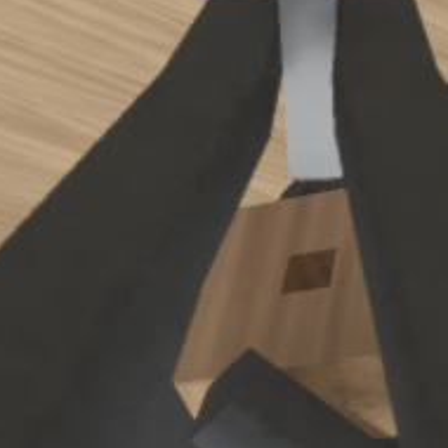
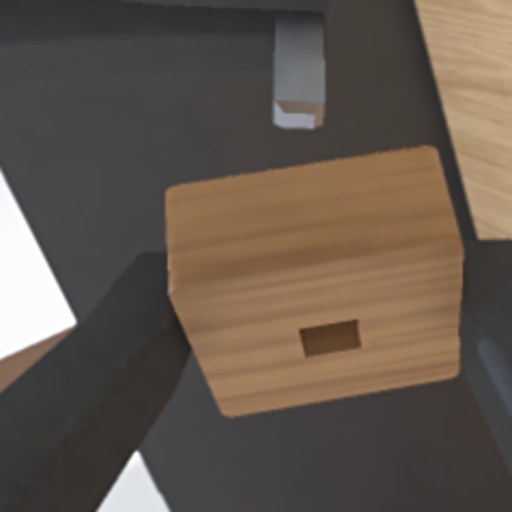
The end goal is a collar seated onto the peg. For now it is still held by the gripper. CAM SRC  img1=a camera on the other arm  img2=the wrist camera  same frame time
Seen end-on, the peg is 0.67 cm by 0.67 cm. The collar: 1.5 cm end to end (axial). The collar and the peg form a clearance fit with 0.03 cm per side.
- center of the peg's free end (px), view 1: (317, 171)
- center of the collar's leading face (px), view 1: (309, 270)
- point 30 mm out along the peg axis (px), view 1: (326, 355)
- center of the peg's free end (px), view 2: (299, 120)
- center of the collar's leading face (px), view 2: (315, 243)
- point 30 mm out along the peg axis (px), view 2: (300, 334)
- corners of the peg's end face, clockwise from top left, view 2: (284, 113), (315, 114), (313, 128), (283, 127)
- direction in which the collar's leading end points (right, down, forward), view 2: [-0.17, -0.80, 0.57]
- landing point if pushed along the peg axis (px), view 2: (314, 127)
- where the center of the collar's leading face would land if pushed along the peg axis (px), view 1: (303, 163)
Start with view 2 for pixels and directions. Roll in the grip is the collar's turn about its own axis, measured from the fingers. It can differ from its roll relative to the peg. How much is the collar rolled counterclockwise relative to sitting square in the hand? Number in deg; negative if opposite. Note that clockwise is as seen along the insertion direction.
1
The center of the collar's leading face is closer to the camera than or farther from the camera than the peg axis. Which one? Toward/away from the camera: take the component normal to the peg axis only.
farther
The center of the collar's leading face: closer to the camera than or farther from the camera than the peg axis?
farther
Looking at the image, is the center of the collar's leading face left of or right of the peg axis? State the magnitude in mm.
right, 2.1 mm
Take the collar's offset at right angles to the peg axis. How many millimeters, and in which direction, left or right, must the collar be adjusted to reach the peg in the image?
2.1 mm, left
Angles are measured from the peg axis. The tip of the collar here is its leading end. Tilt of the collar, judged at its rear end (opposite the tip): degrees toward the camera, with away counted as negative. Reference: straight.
17°
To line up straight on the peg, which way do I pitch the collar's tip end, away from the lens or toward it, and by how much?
Toward the lens, 17°
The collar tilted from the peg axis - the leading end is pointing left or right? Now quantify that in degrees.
left, 7°
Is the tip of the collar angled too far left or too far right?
Too far left
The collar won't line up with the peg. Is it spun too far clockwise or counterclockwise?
It's spun 7° too far counterclockwise.
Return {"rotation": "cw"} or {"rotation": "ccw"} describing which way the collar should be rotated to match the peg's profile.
{"rotation": "cw"}
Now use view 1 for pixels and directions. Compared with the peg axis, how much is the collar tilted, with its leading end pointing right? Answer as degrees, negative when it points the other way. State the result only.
-17
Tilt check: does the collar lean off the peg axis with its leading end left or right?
left
